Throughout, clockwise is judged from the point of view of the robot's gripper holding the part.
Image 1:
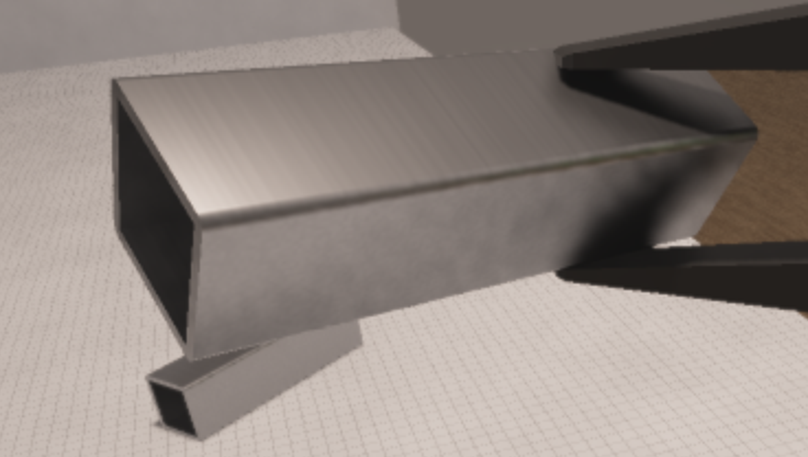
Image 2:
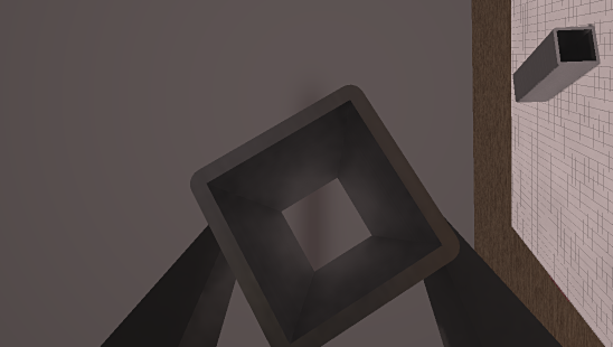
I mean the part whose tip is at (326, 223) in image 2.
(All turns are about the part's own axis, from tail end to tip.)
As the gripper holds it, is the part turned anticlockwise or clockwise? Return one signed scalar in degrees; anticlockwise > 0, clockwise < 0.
+31
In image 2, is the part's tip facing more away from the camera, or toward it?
Away
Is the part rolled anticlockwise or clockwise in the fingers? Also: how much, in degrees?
31° anticlockwise
